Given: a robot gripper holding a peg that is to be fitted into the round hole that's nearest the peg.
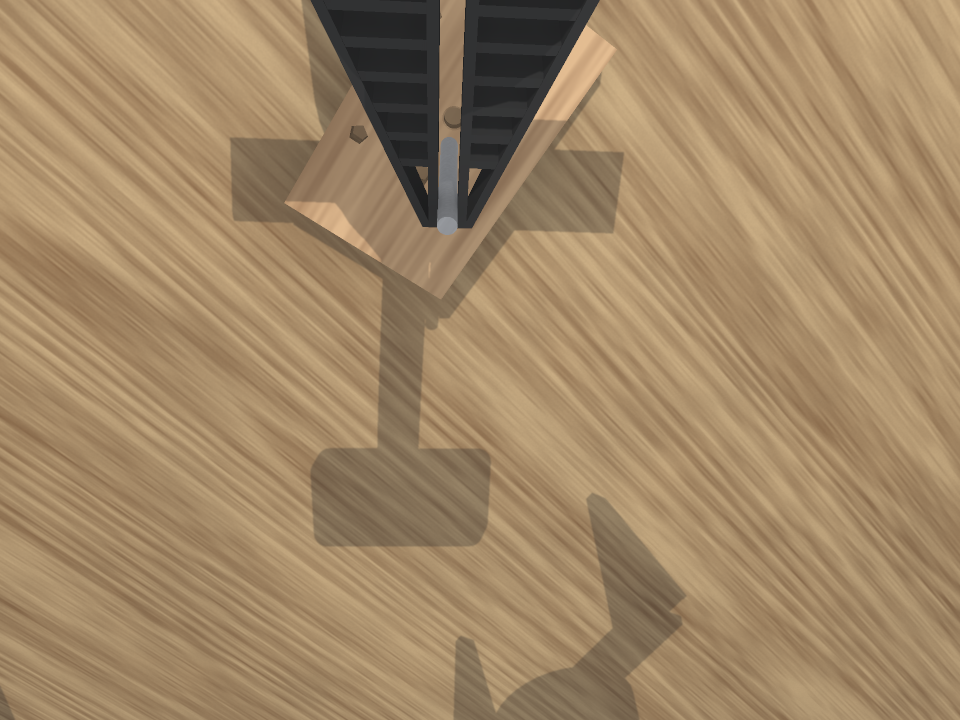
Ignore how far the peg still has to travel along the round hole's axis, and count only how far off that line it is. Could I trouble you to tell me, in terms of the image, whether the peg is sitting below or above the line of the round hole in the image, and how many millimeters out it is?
Below, 2 mm
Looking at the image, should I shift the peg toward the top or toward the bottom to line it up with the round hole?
Shift it toward the top of the image.
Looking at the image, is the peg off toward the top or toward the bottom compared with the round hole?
It's off toward the bottom of the image.
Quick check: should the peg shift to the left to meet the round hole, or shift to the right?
It should shift to the right.
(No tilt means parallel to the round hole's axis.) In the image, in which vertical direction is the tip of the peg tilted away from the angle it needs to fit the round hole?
Up
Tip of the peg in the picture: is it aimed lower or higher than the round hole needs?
higher
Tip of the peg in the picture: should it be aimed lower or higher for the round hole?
lower
